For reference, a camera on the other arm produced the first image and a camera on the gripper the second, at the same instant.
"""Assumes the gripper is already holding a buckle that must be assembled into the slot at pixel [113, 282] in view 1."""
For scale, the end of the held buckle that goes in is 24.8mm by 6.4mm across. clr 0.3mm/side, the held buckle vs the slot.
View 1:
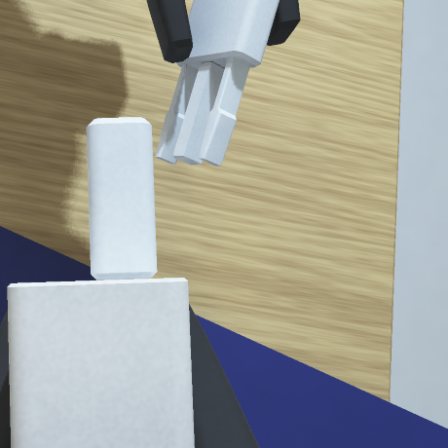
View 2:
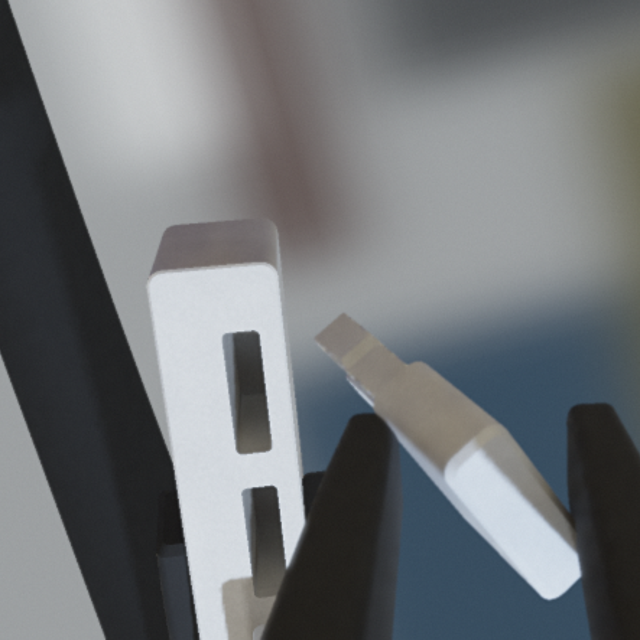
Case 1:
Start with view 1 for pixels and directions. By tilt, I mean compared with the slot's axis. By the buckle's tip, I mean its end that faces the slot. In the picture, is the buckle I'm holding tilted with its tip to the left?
Yes

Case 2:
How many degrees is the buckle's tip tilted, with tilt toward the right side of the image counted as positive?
-19°

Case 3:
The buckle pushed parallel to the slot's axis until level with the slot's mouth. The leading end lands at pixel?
[191, 280]

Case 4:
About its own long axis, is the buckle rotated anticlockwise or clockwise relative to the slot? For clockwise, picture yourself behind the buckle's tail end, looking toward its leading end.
anticlockwise

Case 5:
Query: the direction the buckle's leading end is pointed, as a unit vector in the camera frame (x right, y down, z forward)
[-0.29, 0.96, -0.06]

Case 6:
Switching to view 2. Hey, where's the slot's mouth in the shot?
[247, 393]

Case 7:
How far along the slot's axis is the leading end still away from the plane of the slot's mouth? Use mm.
32 mm

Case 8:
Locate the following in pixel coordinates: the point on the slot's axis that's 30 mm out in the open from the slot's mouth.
[243, 470]

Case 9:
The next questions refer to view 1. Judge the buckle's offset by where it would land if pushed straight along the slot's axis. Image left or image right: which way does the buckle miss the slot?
Image right

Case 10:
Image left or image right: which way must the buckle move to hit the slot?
Image left

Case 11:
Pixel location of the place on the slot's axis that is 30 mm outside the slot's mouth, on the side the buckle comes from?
[109, 160]

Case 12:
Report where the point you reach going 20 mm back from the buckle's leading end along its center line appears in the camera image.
[207, 91]

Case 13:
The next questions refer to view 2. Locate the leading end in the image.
[367, 372]

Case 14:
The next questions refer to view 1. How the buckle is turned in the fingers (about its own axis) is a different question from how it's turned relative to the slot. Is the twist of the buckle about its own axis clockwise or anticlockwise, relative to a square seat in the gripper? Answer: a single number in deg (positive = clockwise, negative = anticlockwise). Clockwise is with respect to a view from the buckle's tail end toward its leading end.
-31

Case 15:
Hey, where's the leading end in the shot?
[186, 161]

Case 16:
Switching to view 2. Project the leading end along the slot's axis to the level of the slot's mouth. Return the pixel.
[354, 303]

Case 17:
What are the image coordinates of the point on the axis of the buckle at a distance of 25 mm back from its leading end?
[437, 436]

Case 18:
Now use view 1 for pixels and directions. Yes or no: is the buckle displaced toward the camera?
No

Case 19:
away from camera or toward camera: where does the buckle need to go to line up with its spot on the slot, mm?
toward camera, 18 mm
